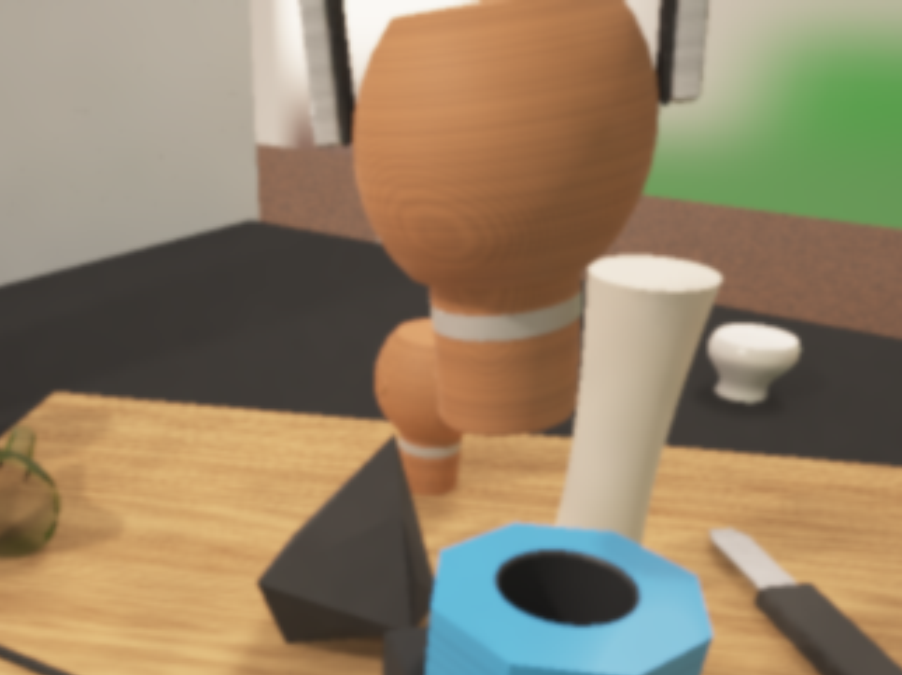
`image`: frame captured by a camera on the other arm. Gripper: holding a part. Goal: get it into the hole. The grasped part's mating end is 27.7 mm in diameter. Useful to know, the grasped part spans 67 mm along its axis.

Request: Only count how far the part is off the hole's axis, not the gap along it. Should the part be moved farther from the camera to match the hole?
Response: Yes

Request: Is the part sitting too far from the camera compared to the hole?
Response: No

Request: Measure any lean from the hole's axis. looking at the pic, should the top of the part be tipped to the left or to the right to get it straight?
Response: right

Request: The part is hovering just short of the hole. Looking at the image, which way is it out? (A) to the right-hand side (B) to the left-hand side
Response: B
